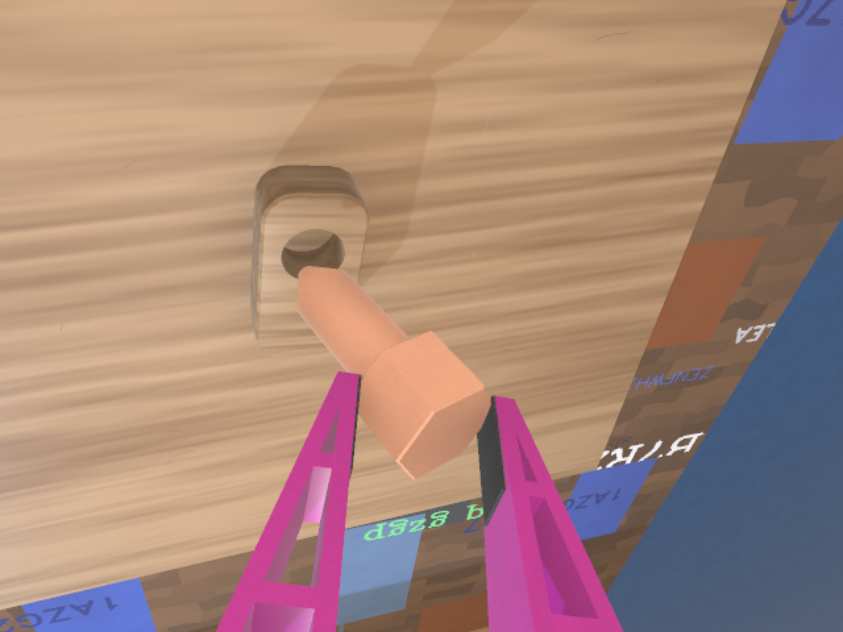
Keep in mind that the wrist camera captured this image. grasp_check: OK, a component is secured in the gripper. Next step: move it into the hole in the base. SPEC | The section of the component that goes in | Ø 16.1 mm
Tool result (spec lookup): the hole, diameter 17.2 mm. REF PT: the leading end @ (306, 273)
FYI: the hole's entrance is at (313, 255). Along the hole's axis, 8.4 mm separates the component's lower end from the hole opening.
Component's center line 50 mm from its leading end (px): (421, 404)
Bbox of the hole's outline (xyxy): [281, 229, 345, 280]
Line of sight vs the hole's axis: 38 degrees
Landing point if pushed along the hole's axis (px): (300, 254)
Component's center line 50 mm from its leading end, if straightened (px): (347, 422)
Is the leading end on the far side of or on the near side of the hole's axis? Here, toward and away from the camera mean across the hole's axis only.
Near side
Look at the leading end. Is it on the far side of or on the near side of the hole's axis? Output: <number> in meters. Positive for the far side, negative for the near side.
-0.0016
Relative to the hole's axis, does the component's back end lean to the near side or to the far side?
Far side
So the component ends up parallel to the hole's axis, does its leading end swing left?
No
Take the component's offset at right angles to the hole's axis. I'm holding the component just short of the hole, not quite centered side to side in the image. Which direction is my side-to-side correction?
Rightward.
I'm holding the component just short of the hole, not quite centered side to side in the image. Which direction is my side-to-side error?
Leftward.
